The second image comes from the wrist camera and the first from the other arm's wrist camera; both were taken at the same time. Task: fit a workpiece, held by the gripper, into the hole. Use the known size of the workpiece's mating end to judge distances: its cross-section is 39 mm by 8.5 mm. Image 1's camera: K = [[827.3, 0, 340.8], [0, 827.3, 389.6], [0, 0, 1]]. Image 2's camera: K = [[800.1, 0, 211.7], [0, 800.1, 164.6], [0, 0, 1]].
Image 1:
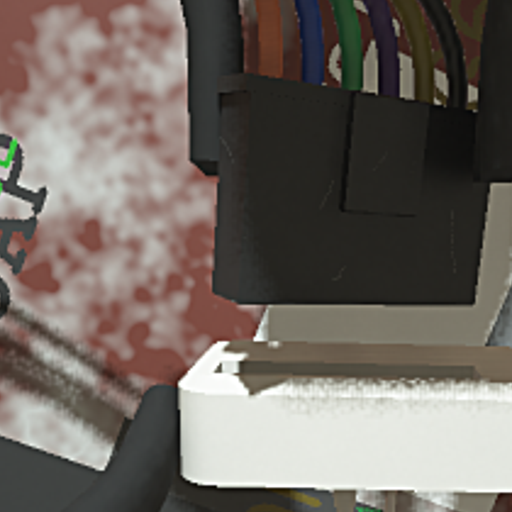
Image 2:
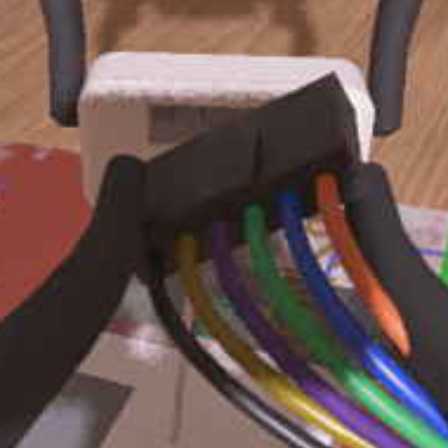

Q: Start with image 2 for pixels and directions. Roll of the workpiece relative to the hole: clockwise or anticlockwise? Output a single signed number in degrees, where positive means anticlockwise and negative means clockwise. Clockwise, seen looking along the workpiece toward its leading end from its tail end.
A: 32
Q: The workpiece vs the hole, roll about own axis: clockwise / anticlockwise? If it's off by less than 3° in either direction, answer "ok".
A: Anticlockwise
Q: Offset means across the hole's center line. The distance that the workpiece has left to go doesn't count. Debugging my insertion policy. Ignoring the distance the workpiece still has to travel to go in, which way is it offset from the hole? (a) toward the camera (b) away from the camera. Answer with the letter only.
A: a
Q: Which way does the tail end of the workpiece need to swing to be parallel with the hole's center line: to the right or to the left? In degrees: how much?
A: 4° right
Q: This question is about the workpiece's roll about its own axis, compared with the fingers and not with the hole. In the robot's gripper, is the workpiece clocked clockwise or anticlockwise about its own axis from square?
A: Anticlockwise
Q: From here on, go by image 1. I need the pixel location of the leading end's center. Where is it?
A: (350, 300)
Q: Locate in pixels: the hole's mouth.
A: (347, 369)
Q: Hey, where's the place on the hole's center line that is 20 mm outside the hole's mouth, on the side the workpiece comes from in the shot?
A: (351, 235)
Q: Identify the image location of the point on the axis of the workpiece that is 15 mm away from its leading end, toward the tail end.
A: (360, 193)
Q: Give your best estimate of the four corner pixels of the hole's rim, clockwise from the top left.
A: (221, 360), (474, 366), (483, 379), (212, 372)
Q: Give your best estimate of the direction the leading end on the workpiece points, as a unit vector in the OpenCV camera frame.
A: [-0.09, 0.97, 0.24]
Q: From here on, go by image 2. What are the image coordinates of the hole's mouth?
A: (246, 127)
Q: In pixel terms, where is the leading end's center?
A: (248, 134)
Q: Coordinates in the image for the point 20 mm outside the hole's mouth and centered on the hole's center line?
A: (248, 181)
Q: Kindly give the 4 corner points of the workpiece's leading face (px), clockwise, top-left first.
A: (146, 159), (334, 69), (355, 108), (170, 193)
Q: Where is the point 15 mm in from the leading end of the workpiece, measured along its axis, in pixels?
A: (242, 177)
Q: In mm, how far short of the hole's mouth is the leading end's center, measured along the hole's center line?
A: 11 mm
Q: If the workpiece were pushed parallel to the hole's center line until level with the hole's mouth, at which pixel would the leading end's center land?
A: (247, 107)
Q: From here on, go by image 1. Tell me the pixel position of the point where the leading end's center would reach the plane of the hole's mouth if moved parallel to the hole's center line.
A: (348, 376)
